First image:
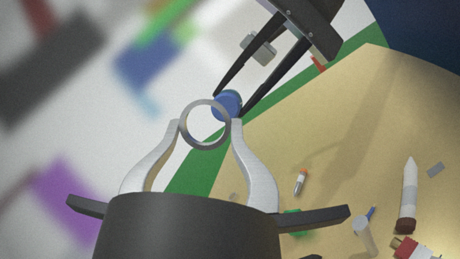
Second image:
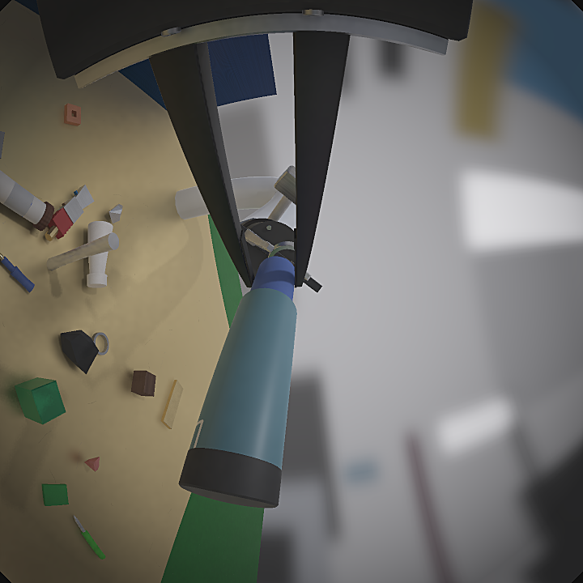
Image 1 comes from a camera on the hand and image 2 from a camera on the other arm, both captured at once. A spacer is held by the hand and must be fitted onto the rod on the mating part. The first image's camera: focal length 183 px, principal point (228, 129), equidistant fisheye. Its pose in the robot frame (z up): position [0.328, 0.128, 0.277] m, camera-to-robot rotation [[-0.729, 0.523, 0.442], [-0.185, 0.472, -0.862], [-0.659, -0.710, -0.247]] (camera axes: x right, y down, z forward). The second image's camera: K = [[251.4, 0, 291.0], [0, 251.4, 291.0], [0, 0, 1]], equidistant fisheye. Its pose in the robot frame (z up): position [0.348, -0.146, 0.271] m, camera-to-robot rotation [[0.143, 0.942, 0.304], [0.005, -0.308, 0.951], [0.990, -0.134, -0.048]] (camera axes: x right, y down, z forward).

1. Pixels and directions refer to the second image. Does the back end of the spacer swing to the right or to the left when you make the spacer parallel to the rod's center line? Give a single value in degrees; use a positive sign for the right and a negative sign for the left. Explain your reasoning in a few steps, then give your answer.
Leading end at (287, 263)
10 mm back along its center line: (288, 256)
If it were straight, that would be at (288, 257)
The difference has a component of 0.4 px to the left
At about 1.31 px/mm, that's 0.4 / 1.31 = 0.3 mm
Its back end leans asin(0.3 / 10) = 2° that way, so its leading end points to the right
So: 2
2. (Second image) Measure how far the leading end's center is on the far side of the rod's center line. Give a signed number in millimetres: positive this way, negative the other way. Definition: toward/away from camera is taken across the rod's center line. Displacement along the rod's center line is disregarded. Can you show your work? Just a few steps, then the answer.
Leading end at (287, 263), rod at (277, 271)
Gap along the axis ≈ 30.6 mm
Pushed straight on, it lands at (283, 286)
Its miss has a component of 13.9 px further from the camera
Scale that way ≈ 1.35 px/mm
Offset = 13.9 / 1.35 = 10.3 mm
So: 10.3
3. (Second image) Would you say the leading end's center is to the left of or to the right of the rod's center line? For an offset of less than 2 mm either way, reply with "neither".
Right
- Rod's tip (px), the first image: (225, 107)
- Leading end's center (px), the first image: (205, 123)
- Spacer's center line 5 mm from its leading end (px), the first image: (204, 125)
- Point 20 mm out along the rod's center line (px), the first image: (223, 111)
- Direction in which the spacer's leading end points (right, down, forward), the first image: [0.00, -0.21, 0.98]
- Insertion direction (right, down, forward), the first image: [0.04, -0.22, 0.97]
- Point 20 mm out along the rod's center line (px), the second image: (281, 256)
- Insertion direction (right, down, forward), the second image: [-0.08, 0.58, -0.81]
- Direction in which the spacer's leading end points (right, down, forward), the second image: [-0.05, 0.61, -0.79]
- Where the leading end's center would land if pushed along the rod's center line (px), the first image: (212, 116)
